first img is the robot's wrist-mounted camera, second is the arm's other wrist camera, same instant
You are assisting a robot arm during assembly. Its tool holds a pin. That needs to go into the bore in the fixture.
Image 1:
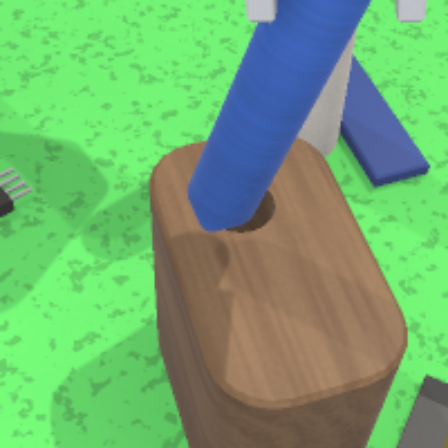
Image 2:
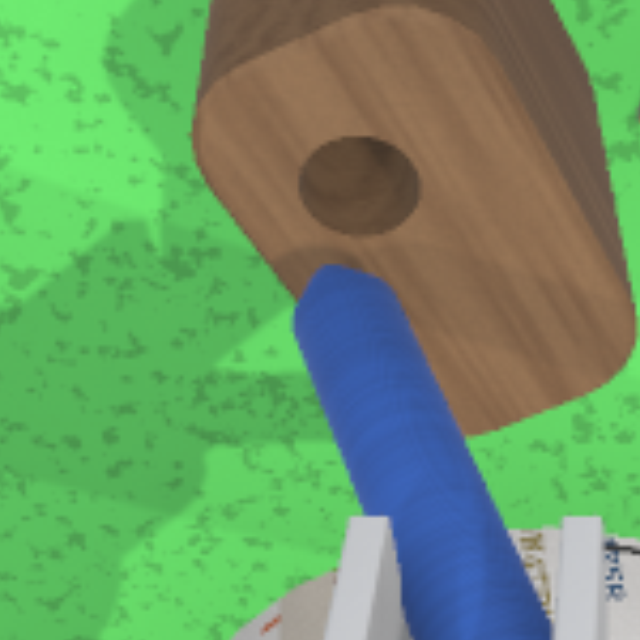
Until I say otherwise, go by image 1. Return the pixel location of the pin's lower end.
(210, 222)
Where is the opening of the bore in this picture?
(239, 204)
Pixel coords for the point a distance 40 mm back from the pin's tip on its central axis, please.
(307, 23)
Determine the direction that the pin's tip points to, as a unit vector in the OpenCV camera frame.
[-0.40, 0.56, 0.73]
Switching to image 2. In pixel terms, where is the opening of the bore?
(360, 187)
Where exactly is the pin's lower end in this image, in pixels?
(330, 279)
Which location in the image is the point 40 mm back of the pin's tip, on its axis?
(451, 560)
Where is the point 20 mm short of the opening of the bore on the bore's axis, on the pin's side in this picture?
(359, 317)
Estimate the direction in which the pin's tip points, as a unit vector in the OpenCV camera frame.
[-0.40, -0.66, 0.64]
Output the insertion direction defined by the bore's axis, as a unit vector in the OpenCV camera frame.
[-0.14, -0.70, 0.70]
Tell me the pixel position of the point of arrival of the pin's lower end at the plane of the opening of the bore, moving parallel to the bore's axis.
(330, 254)
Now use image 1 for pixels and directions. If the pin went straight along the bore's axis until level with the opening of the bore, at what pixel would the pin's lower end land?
(209, 239)
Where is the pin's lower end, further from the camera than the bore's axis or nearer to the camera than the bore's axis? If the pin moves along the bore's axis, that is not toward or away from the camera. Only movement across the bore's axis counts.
nearer
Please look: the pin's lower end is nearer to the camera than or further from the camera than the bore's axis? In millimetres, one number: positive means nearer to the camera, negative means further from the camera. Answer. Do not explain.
7
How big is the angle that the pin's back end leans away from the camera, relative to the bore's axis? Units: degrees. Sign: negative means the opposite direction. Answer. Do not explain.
-1
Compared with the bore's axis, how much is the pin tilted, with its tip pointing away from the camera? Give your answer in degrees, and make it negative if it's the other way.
1
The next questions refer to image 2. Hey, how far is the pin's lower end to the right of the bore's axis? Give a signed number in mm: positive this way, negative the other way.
-3
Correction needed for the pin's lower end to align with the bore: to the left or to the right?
right
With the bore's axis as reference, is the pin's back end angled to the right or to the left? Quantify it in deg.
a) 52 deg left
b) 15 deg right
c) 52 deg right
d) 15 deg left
b
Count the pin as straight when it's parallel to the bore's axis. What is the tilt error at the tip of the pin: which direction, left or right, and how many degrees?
Left, 15°
